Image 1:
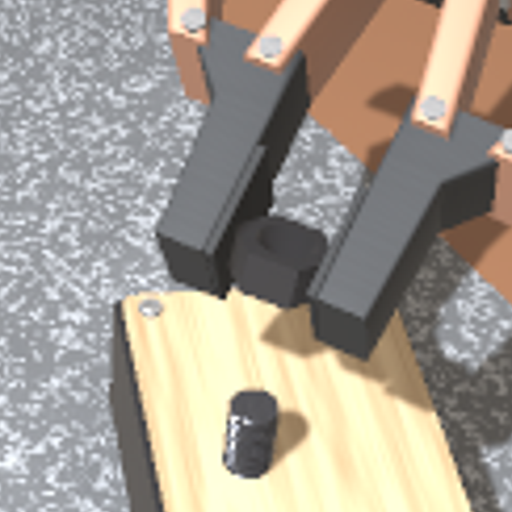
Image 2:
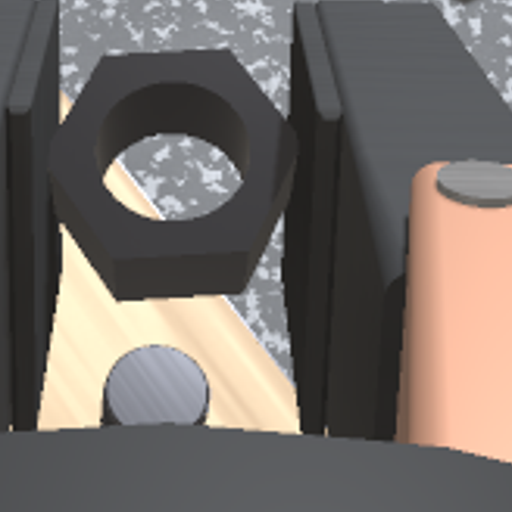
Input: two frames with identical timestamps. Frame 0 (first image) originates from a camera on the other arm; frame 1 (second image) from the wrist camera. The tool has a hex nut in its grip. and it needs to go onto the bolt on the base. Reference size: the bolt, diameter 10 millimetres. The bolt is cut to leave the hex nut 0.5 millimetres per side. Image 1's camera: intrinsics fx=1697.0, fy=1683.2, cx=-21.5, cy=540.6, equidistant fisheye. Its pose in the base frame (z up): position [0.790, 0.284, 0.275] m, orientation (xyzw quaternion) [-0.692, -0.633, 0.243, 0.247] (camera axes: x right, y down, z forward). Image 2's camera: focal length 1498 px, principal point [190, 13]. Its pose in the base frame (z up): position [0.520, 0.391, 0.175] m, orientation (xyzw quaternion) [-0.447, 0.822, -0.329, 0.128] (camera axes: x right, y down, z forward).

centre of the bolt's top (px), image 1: [255, 404]
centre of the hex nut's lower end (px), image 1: [276, 281]
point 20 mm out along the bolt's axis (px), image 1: [265, 327]
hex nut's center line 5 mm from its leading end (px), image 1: [282, 258]
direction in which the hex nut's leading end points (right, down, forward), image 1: [-0.12, 0.73, 0.67]
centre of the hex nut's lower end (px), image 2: [172, 198]
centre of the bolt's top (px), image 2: [157, 390]
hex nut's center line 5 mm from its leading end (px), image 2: [172, 170]
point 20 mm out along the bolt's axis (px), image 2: [173, 276]
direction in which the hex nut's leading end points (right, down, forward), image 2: [-0.02, 0.52, 0.86]
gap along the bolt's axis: 31.4 mm
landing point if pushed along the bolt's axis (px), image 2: [146, 390]
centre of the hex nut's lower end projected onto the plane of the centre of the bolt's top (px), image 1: [259, 406]
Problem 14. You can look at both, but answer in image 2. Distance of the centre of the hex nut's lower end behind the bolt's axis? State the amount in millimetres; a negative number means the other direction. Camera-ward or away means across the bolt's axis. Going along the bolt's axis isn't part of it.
-0.2
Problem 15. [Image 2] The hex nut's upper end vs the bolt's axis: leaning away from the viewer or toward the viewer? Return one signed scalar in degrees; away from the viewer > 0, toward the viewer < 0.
-10
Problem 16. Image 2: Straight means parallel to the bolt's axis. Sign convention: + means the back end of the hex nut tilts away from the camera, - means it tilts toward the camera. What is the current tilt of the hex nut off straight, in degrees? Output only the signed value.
-10
